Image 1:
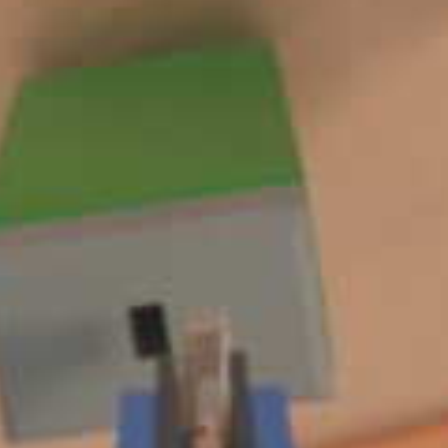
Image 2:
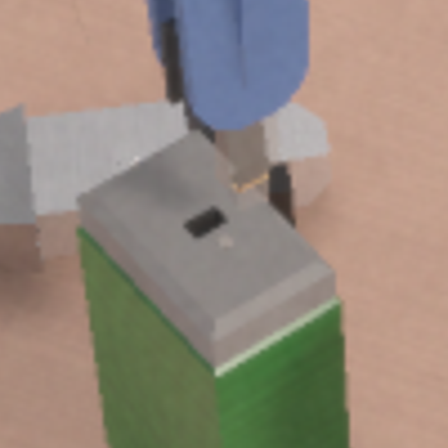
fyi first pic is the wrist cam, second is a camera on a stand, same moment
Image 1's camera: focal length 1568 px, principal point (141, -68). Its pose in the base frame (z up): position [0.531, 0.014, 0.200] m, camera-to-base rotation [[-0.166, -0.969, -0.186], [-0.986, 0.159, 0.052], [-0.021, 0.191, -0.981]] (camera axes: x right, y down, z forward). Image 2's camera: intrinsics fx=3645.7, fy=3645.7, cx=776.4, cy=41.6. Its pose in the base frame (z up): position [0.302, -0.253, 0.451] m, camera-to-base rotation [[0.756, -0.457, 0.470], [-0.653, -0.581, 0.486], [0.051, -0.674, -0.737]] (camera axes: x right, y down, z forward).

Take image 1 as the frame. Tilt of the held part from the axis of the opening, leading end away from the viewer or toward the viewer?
away

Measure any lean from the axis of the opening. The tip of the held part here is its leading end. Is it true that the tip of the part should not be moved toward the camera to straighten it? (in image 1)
No

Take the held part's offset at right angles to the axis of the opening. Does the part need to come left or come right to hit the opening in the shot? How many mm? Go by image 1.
Left, 5.9 mm

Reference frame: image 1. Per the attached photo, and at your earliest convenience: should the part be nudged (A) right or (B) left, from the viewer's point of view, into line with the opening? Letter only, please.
B

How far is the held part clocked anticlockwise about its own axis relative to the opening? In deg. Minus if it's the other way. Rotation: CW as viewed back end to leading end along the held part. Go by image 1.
-1

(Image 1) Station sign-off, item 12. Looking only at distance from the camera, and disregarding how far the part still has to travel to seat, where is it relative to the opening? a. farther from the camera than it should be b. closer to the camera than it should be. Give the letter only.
b

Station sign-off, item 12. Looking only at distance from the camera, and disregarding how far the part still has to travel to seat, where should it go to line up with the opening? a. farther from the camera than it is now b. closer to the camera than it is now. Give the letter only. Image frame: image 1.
a
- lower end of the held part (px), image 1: (213, 329)
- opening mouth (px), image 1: (149, 331)
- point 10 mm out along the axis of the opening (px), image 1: (147, 381)
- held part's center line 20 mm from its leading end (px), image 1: (206, 430)
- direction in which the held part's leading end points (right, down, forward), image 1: [0.07, -0.14, 0.99]
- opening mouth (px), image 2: (205, 222)
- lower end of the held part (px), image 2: (249, 199)
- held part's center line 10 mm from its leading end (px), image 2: (247, 147)
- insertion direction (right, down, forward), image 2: [-0.05, 0.67, 0.74]
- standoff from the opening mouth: 8.5 mm
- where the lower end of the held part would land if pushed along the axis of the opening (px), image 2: (252, 239)
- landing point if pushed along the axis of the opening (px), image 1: (210, 289)

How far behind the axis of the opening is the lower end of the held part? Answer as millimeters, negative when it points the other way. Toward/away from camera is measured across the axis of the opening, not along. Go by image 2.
-3.8

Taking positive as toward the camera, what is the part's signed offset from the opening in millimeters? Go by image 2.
+3.8 mm

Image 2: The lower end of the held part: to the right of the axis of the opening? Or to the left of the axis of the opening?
right

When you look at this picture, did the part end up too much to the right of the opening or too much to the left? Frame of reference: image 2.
right
